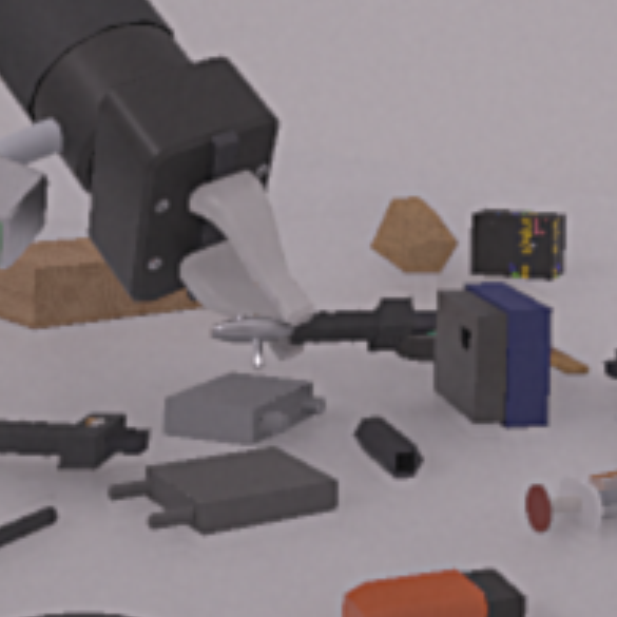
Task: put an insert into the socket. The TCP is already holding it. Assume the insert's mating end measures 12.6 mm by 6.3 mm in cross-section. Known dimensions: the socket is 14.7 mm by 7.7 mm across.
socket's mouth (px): (465, 338)
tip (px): (433, 323)
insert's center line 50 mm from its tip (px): (304, 328)
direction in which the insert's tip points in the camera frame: [0.91, 0.02, 0.41]
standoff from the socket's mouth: 14.3 mm
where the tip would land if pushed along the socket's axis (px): (468, 321)
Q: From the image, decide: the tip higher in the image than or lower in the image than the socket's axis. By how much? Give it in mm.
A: higher, 6.5 mm
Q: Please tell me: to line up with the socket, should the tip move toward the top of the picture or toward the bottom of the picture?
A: down
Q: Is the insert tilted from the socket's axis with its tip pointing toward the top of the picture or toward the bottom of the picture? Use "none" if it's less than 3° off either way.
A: none
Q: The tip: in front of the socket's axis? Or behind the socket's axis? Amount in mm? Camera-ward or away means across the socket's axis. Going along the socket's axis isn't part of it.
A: Can't tell exactly from this view: somewhere between 16.0 mm in front and 2.0 mm behind. I'd look again from closer, or from another side.
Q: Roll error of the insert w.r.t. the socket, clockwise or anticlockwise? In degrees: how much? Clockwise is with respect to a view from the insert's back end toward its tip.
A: Hard to tell from this view: probably between 7° clockwise and 38° anticlockwise. A closer look or another angle would help.
